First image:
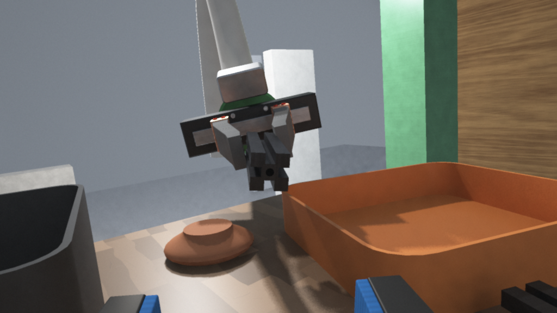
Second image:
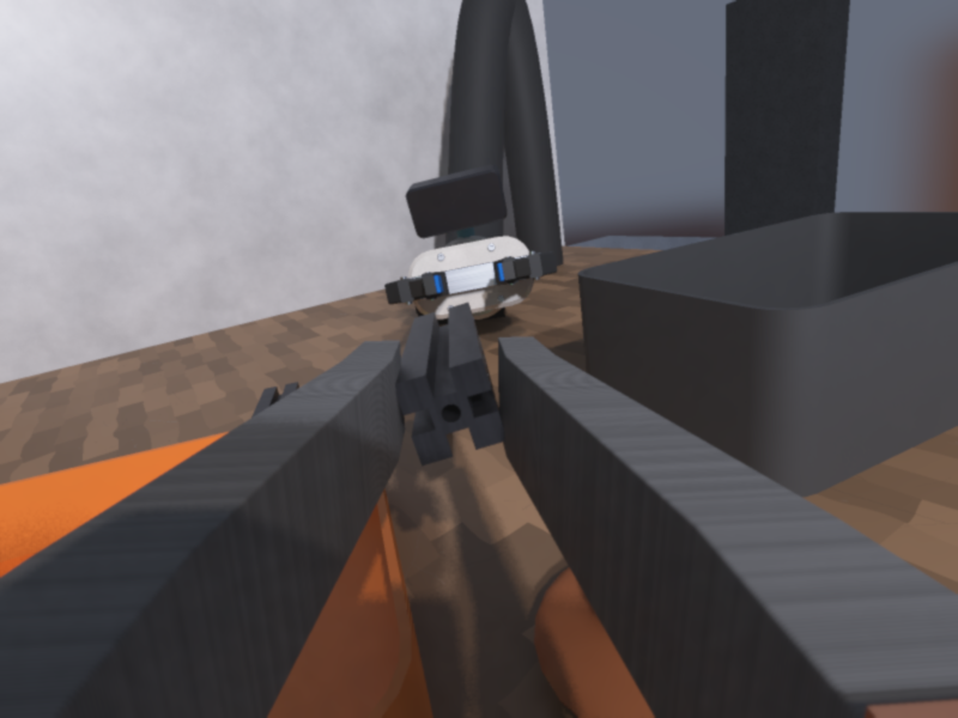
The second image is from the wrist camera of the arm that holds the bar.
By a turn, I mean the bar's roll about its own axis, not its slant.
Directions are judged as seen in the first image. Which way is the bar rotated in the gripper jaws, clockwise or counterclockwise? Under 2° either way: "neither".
Clockwise
